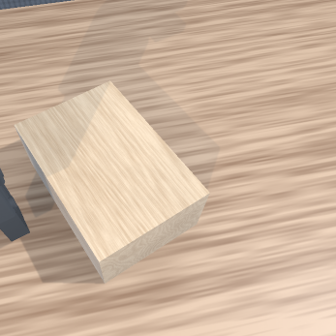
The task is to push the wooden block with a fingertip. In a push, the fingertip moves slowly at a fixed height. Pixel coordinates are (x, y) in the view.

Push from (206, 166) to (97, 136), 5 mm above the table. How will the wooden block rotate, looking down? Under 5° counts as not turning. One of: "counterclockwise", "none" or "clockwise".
counterclockwise
